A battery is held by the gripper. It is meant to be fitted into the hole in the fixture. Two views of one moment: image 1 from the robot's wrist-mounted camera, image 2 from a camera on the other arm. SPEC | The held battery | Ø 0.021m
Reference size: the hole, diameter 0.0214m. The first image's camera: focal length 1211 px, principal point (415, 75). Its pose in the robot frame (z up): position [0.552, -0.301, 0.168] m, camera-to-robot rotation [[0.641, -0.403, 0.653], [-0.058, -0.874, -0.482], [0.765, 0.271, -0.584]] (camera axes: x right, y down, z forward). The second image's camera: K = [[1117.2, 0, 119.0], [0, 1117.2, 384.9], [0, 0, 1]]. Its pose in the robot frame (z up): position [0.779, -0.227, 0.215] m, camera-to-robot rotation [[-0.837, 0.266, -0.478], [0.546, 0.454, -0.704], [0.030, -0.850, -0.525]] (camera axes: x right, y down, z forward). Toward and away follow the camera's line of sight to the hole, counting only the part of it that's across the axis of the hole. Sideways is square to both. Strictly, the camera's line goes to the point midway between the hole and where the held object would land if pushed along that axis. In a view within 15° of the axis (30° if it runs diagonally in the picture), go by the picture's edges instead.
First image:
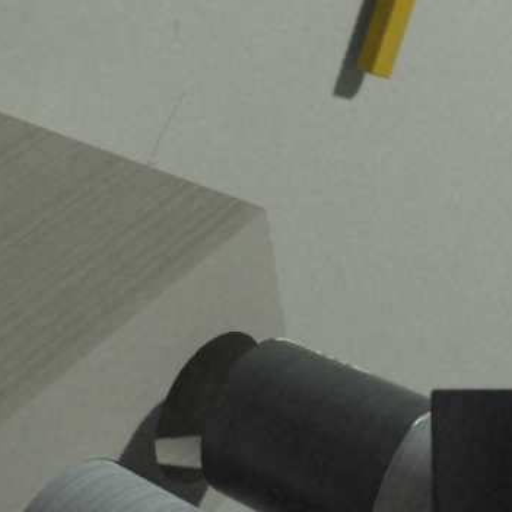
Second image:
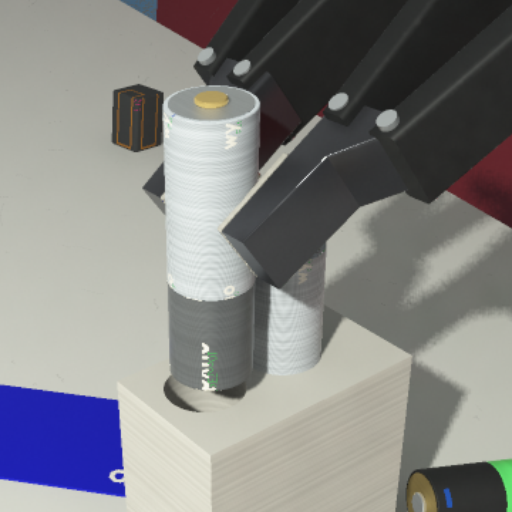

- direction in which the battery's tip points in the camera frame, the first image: [-0.83, -0.20, 0.52]
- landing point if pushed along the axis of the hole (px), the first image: (209, 392)
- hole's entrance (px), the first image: (212, 407)
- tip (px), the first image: (253, 414)

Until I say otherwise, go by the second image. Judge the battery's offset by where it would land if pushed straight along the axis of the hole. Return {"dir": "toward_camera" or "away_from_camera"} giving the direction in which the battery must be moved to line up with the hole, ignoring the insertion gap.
{"dir": "away_from_camera"}
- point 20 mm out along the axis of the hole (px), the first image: (329, 464)

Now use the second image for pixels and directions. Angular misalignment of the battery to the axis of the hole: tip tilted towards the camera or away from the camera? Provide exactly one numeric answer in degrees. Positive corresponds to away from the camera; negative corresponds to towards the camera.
1.0
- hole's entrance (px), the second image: (204, 387)
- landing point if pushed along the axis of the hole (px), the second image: (211, 392)
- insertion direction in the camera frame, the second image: [0.06, 0.82, 0.58]
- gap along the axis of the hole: 7.8 mm
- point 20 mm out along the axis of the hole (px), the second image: (203, 322)
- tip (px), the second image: (211, 367)
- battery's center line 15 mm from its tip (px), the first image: (345, 456)
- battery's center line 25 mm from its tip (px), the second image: (211, 282)
